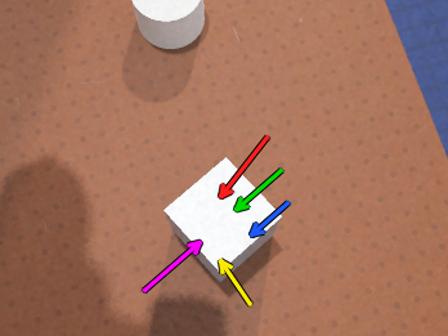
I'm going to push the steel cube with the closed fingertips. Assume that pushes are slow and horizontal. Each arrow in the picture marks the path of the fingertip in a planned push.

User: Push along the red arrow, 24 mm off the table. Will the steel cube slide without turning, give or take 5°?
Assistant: No.

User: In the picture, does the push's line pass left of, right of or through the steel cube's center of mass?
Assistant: Left of it

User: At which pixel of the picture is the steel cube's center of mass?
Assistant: (222, 224)

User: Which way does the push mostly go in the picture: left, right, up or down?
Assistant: down

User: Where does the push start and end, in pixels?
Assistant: From (267, 137) to (221, 196)
